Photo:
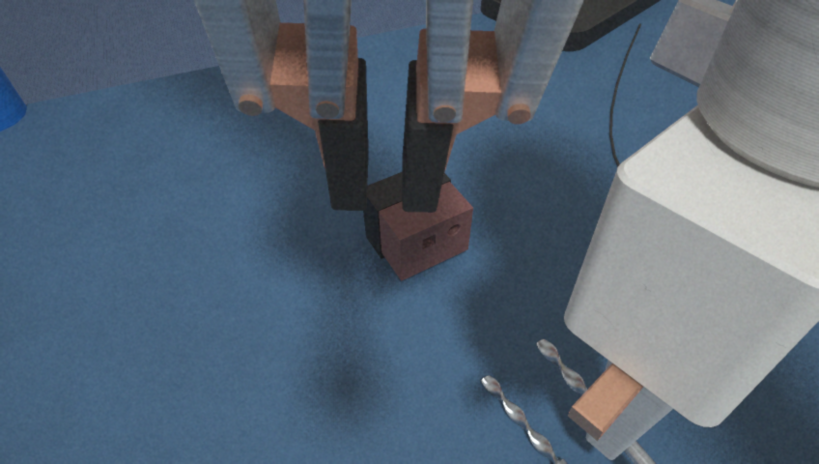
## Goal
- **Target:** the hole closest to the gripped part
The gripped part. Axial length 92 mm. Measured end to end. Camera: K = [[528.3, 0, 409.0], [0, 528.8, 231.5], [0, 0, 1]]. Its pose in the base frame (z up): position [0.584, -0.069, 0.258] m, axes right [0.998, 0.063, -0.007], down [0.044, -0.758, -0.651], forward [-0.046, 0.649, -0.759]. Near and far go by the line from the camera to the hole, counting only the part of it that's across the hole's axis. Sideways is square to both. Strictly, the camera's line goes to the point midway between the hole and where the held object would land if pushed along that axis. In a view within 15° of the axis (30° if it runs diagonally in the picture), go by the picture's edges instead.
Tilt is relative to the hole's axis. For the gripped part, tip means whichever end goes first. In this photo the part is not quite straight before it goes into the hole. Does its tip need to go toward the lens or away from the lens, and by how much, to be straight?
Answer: Away from the lens, 2°
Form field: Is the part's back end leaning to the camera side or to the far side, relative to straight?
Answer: The back end leans 2° to the far side.
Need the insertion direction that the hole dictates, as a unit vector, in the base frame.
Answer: [-0.55, 0.83, 0.00]
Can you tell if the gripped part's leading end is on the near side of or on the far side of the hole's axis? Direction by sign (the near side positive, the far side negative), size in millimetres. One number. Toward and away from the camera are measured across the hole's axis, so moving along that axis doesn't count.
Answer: -1
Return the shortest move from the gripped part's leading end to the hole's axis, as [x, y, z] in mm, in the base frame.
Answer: [1.1, 0.8, 2.1]
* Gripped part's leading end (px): (541, 341)
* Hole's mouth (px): (454, 230)
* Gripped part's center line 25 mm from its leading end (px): (576, 383)
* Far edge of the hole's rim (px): (456, 233)
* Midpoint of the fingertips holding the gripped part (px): (610, 435)
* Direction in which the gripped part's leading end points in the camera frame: [-0.52, -0.66, 0.54]
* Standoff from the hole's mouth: 80 mm
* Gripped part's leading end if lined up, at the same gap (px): (544, 338)
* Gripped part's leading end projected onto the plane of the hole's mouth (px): (451, 233)
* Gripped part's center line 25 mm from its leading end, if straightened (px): (575, 383)
